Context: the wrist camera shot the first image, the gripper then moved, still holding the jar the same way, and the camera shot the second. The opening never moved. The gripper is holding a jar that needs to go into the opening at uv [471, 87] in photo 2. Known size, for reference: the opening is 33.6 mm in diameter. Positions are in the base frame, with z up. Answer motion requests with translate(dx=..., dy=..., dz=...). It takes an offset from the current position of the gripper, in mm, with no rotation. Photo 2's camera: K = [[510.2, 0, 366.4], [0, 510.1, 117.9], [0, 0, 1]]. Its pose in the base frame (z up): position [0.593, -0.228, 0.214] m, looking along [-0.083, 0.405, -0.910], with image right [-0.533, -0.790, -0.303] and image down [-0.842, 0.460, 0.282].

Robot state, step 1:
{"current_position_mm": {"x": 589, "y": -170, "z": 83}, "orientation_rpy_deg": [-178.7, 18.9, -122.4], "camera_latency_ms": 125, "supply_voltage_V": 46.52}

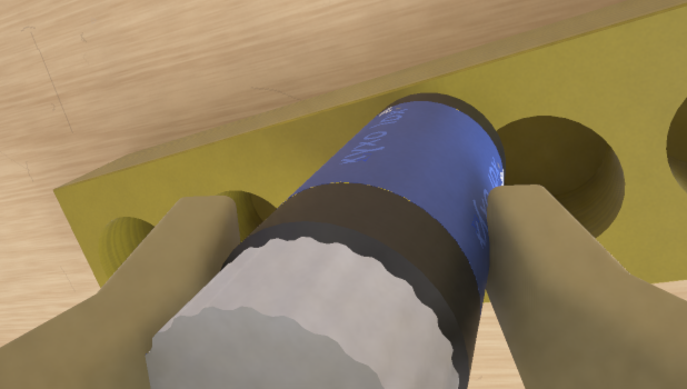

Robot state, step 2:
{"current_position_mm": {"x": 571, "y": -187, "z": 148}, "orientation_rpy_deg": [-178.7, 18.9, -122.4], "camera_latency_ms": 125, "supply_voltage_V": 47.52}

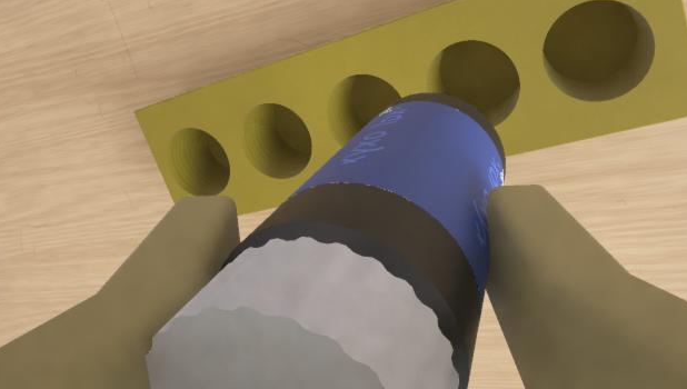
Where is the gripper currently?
{"x": 571, "y": -187, "z": 148}
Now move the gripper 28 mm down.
translate(dx=0, dy=0, dz=-28)
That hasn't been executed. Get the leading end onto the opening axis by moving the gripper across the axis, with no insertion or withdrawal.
translate(dx=0, dy=0, dz=0)
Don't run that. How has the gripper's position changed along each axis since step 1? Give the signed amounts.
{"x": -18, "y": -17, "z": 65}
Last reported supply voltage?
47.52 V
